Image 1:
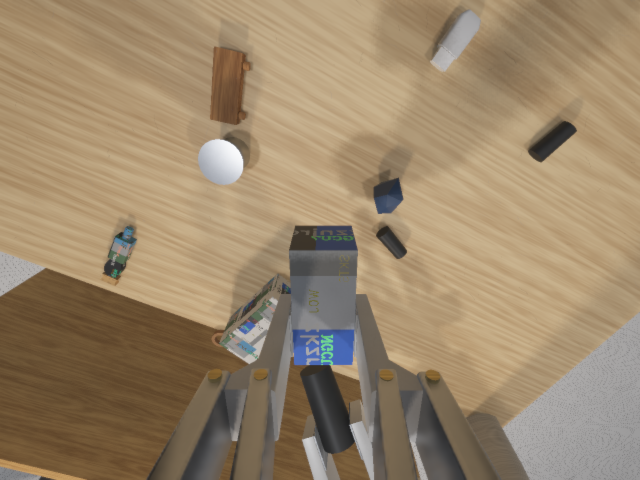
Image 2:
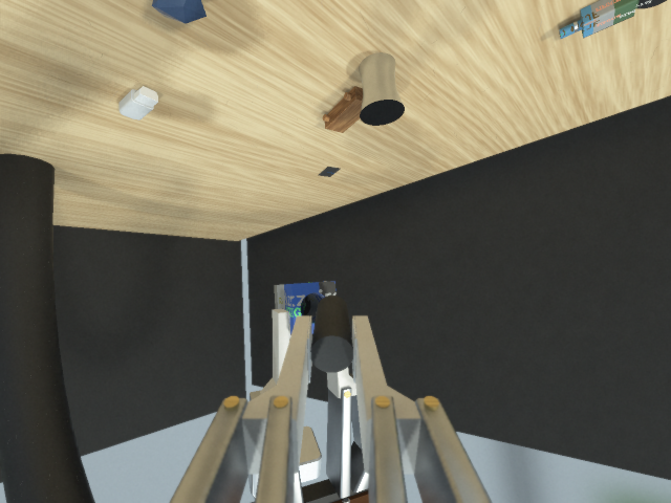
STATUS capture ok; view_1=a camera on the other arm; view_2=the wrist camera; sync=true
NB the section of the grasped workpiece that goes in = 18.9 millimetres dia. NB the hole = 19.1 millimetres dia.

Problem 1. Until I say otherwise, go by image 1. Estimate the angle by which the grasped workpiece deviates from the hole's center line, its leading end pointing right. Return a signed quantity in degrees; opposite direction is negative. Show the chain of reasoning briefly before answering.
Leading end at (314, 368)
30 mm back along its center line: (332, 419)
If it were straight, that would be at (315, 405)
The difference has a component of 17.0 px right
At about 1.71 px/mm, that's 17.0 / 1.71 = 9.9 mm
Its rear end leans asin(9.9 / 30) = 19° that way, so its leading end points left
Answer: -19
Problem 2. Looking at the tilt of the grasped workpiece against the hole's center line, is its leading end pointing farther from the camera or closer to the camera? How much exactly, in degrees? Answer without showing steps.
26° farther
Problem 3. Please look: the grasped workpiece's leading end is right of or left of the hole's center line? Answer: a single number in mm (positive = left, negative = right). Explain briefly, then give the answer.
Leading end at (314, 368), hole at (323, 343)
Gap along the axis ≈ 17.4 mm
Pushed straight in, it lands at (314, 343)
Its miss has a component of 9.5 px left
Scale that way ≈ 1.82 px/mm
Offset = 9.5 / 1.82 = 5.2 mm
Answer: +5.2
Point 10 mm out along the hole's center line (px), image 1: (323, 357)
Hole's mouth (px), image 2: (315, 308)
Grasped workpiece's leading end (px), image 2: (332, 309)
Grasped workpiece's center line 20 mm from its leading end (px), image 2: (332, 327)
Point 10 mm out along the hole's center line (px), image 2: (319, 308)
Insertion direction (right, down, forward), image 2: [-0.35, 0.11, 0.93]
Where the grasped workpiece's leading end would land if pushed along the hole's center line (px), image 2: (323, 307)
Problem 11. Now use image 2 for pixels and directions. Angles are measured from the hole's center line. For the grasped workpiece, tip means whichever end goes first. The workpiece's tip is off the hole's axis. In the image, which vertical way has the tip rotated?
Up
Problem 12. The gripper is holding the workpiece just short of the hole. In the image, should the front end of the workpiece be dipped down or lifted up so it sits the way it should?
down
